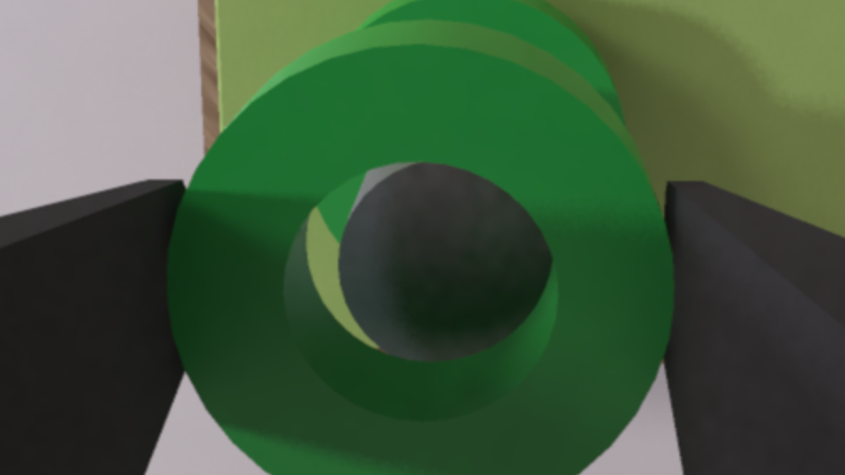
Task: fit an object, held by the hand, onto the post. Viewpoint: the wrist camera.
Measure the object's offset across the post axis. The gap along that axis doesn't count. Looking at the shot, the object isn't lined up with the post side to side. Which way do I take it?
Right

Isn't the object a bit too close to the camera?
Yes

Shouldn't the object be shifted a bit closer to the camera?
No

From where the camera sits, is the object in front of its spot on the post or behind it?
in front
